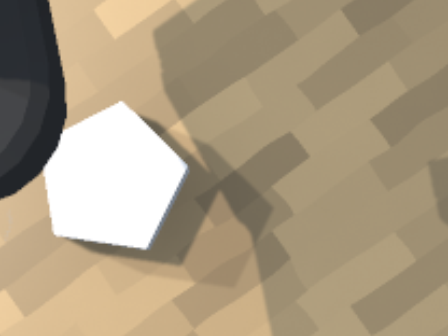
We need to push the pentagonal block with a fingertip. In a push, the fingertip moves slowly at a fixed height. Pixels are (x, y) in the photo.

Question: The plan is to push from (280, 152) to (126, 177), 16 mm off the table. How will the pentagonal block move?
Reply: It slides along with almost no turn.
